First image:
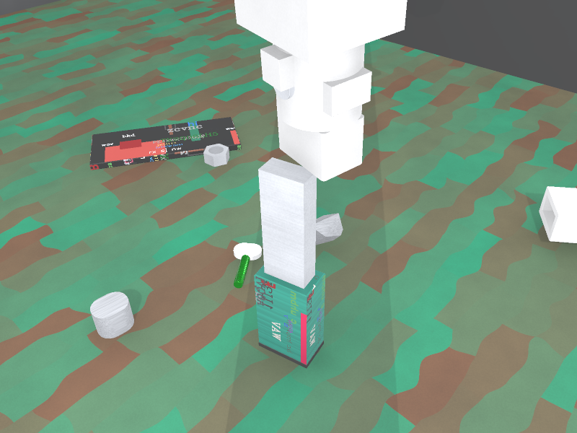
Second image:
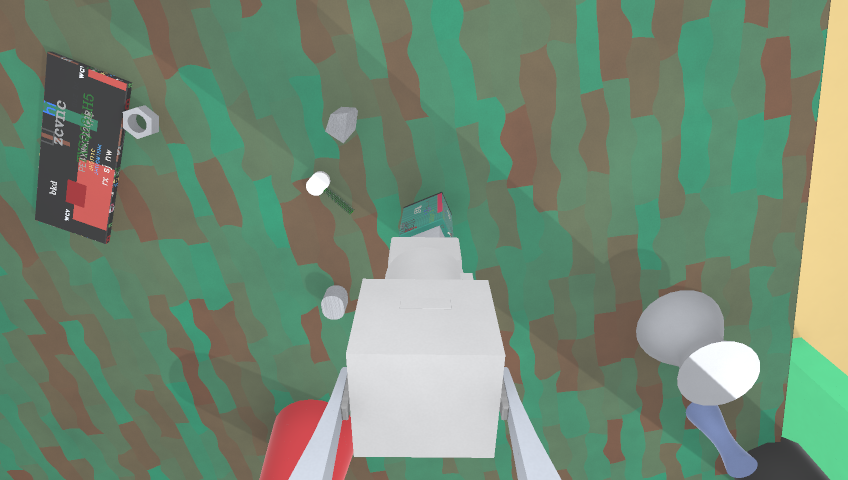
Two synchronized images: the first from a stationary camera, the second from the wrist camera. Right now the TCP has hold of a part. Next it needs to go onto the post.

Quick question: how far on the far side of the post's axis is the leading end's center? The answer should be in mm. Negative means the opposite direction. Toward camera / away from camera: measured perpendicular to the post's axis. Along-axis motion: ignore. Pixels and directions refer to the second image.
-18
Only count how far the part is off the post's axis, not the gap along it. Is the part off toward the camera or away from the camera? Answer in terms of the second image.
toward the camera
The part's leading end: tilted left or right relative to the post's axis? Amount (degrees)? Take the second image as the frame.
left, 1 degree
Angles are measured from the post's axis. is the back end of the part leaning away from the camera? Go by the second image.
yes
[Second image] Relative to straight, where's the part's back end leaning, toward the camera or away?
It's leaning away from the camera.
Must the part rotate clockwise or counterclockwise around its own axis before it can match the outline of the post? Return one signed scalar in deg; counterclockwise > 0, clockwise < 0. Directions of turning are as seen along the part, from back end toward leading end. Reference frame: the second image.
+24
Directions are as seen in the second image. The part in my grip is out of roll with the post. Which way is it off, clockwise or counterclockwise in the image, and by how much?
Clockwise, by 24°.
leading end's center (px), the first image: [319, 155]
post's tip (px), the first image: [287, 170]
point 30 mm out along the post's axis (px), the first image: [286, 107]
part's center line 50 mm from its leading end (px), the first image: [318, 49]
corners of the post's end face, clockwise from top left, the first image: [258, 169], [272, 157], [316, 171], [303, 183]
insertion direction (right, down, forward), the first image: [0.02, 0.79, 0.61]
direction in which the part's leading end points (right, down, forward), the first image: [0.05, 0.76, 0.65]
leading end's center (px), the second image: [424, 256]
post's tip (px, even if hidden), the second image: [424, 286]
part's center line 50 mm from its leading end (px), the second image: [424, 313]
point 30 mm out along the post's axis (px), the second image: [422, 316]
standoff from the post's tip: 1 mm
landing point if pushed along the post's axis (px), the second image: [424, 255]
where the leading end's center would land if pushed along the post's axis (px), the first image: [319, 157]
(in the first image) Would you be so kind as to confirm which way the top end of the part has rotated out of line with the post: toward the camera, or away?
Toward
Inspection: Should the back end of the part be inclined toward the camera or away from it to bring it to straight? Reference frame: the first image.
The back end should be inclined 3° away from the camera.
